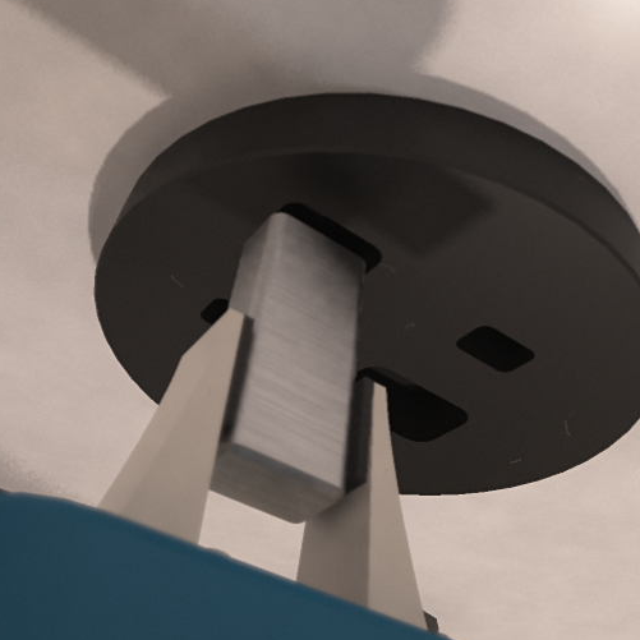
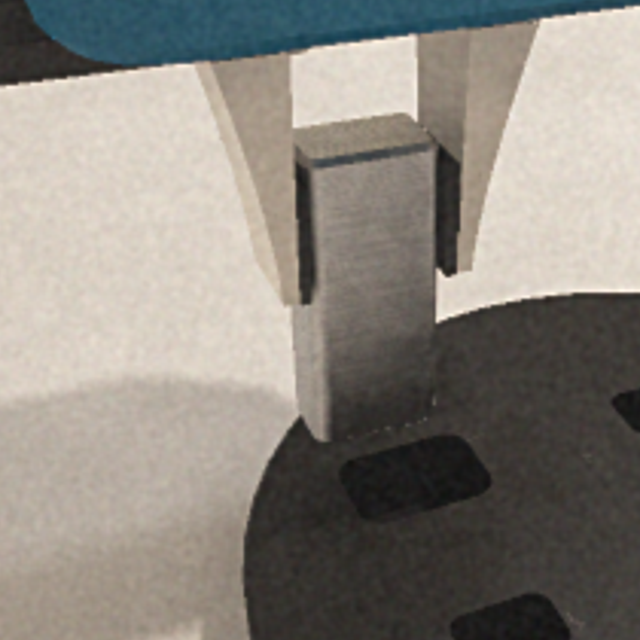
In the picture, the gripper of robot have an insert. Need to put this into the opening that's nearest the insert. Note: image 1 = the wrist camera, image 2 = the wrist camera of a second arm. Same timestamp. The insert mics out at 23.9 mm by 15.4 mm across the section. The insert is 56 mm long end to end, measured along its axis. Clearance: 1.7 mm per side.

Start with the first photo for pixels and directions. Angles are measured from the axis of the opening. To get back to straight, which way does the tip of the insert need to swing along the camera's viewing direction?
Toward the camera
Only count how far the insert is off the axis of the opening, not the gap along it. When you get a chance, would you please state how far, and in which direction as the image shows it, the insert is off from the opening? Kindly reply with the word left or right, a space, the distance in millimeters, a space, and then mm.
left 3 mm
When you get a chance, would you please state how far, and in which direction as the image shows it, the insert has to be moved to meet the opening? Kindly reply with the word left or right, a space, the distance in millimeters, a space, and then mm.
right 3 mm
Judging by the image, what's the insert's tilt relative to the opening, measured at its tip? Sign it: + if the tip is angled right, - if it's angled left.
-4°
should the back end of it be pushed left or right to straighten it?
left
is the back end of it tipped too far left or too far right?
right
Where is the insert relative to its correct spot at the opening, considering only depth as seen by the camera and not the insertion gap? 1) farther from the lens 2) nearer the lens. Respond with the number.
2
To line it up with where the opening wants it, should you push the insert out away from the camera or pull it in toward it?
Push out
